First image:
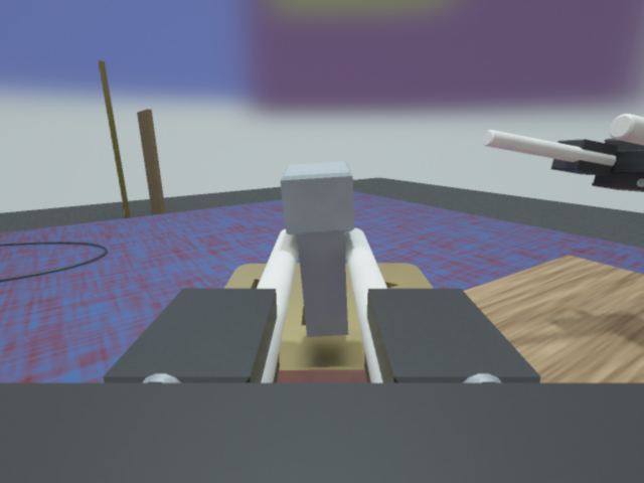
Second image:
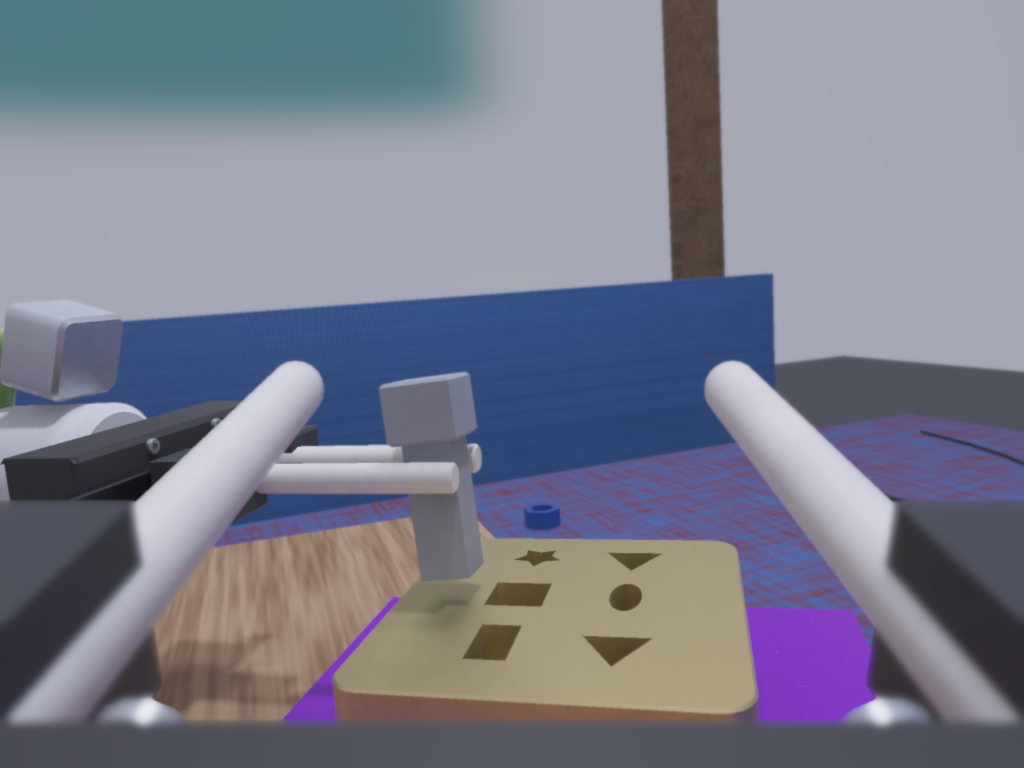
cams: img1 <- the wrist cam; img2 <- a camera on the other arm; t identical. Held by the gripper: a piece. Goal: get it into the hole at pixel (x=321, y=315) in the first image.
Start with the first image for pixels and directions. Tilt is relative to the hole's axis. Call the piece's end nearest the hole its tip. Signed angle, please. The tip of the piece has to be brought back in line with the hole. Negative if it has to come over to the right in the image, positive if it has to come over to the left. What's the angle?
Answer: 3.6°

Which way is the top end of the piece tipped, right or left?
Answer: It's tipped left.

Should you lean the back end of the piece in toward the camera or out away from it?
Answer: away

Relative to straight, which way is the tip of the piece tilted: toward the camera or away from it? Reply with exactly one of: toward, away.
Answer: away

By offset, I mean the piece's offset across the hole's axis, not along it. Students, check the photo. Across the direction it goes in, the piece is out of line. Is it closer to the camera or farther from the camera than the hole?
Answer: Closer

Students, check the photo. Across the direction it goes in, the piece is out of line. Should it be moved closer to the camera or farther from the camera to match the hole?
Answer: Farther

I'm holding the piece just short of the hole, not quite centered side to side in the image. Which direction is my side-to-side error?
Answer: Rightward.
